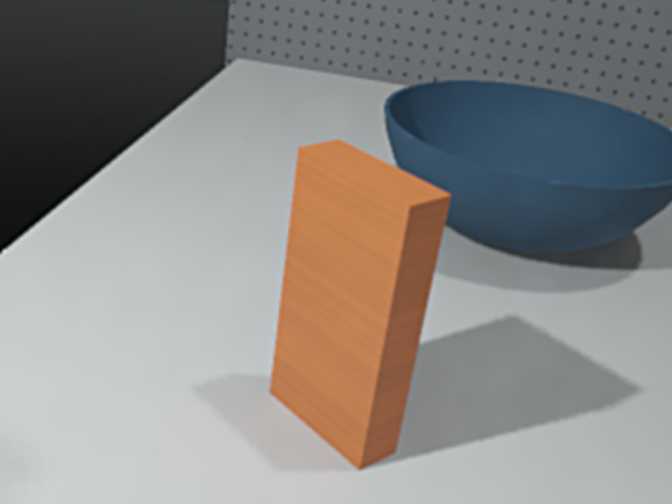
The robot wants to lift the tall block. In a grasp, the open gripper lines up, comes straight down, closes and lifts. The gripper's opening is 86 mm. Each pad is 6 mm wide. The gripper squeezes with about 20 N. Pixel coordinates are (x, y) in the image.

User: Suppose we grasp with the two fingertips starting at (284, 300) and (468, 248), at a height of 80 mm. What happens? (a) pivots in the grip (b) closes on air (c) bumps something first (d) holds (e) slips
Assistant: d
